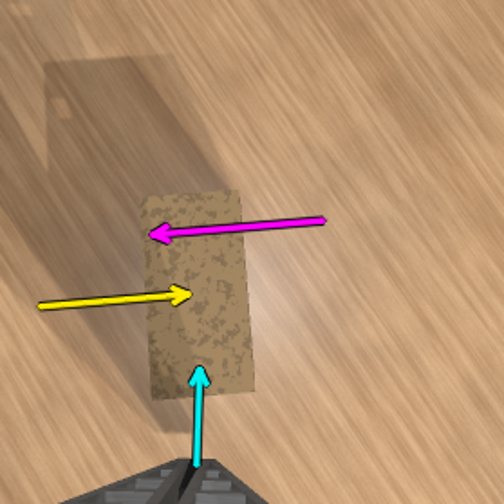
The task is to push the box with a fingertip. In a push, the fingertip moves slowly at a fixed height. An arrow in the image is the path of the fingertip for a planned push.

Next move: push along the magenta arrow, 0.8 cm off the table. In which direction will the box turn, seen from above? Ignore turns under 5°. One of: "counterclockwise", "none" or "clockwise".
counterclockwise
